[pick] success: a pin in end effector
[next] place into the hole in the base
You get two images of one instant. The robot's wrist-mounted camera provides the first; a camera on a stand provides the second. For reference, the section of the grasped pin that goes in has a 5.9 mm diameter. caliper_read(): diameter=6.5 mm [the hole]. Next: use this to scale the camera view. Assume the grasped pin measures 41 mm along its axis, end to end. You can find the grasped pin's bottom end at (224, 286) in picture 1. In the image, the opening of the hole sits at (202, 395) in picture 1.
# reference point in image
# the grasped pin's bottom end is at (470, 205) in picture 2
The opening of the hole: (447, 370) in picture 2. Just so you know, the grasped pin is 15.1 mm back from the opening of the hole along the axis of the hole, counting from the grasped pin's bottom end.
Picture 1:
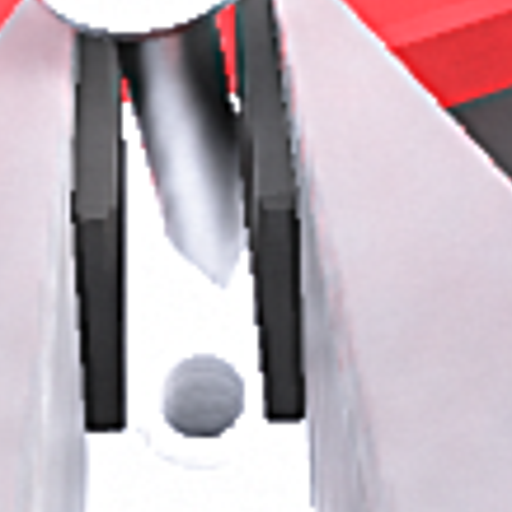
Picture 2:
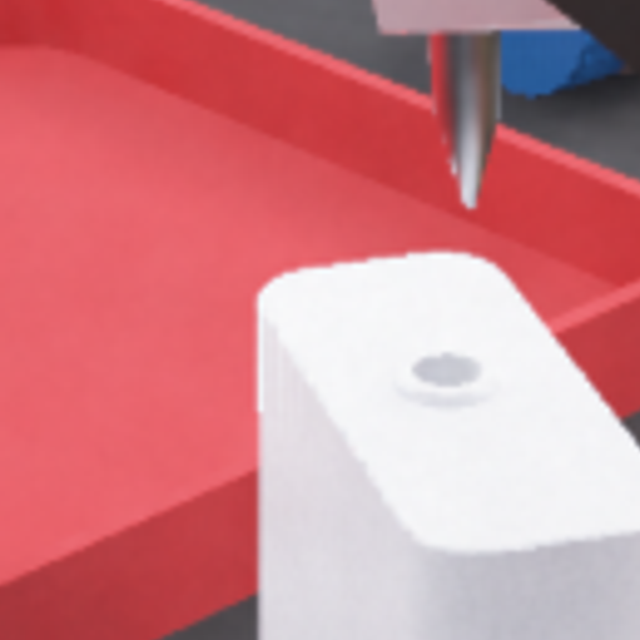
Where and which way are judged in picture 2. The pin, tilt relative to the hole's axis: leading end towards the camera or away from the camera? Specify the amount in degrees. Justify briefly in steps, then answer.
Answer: If it were straight, the pin would be seen about 65° from end-on
It's seen about 64° from end-on
Its top leans 65 - 64 = 1° towards the camera, so its leading end points away from the camera
Final answer: away, 1 degree

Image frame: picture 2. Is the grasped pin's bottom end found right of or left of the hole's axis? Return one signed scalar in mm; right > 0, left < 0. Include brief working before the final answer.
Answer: Leading end at (470, 205), hole at (447, 370)
Gap along the axis ≈ 15.1 mm
Pushed straight in, it lands at (466, 361)
Its miss has a component of 19.0 px right
Scale that way ≈ 11.42 px/mm
Offset = 19.0 / 11.42 = 1.7 mm
Final answer: 1.7

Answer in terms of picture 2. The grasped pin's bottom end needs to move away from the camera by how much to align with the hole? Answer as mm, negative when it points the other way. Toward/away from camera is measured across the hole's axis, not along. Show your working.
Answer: Picture 2: leading end at (470, 205), hole at (447, 370)
Picture 1: leading end at (224, 286), hole at (202, 395)
Let g be the gap along the axis, d the offset away from picture 2's camera, and s the offset to the right in picture 2
s ≈ 1.7 mm
In picture 2 it looks 14.2 mm out along the axis: 0.89 g + 0.46 d = 14.2
In picture 1 it looks 2.4 mm across the axis (right is positive): 0.56 d + 0.83 s = 2.4
Solving: g = 15.0 mm, d = 1.8 mm
Final answer: -1.8
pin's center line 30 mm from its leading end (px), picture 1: (167, 36)
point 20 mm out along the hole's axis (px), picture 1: (184, 262)
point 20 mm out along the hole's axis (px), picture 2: (452, 160)
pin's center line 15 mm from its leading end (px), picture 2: (464, 43)
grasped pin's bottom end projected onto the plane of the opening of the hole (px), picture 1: (234, 384)
